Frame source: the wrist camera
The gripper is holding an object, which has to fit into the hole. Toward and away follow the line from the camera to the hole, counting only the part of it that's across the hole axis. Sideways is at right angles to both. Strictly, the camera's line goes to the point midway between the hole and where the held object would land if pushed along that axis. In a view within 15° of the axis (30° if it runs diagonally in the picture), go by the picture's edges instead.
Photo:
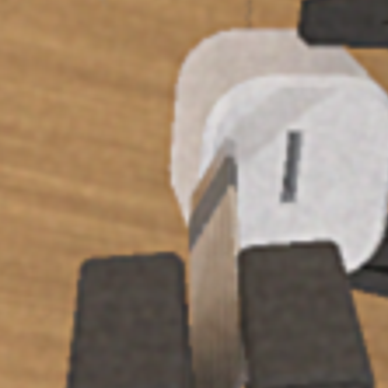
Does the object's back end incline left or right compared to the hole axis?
Left
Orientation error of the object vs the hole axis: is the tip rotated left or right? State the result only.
Right
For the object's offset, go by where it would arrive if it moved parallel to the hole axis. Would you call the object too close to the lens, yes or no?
Yes
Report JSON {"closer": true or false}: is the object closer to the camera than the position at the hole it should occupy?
{"closer": true}
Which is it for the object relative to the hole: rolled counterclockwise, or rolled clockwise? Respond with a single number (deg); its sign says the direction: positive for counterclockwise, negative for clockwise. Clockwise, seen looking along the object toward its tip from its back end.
-22
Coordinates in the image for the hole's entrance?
(292, 168)
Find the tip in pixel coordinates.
(212, 169)
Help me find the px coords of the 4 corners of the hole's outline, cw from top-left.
(290, 131), (304, 131), (295, 204), (281, 204)
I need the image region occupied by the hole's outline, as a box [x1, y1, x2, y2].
[281, 131, 304, 204]
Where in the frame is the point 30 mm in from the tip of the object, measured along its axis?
(217, 353)
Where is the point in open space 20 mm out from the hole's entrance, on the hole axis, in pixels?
(354, 265)
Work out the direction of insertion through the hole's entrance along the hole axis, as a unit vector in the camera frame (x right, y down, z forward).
[-0.21, -0.29, 0.93]
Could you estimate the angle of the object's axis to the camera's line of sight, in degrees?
28°
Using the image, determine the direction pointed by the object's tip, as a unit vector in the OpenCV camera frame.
[-0.02, -0.33, 0.94]
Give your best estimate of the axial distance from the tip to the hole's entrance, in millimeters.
0.7 mm
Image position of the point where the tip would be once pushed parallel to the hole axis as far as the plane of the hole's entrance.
(210, 167)
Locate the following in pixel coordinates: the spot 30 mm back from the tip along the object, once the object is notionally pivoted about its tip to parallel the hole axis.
(291, 336)
